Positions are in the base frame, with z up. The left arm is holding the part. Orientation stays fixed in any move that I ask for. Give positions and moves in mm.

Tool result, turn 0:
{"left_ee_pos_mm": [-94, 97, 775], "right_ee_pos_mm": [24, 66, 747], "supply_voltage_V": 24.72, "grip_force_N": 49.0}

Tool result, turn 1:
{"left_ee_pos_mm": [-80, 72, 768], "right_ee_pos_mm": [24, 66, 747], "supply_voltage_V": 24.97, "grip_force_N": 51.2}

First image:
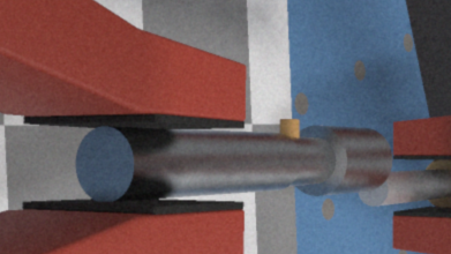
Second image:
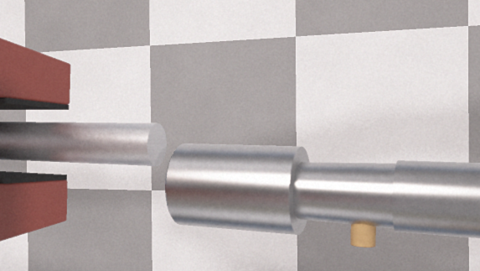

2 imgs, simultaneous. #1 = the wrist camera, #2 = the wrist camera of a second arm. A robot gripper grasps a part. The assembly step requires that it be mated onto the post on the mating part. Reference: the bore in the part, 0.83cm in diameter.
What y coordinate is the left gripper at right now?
72 mm
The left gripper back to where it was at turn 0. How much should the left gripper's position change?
[-14, 25, 7]
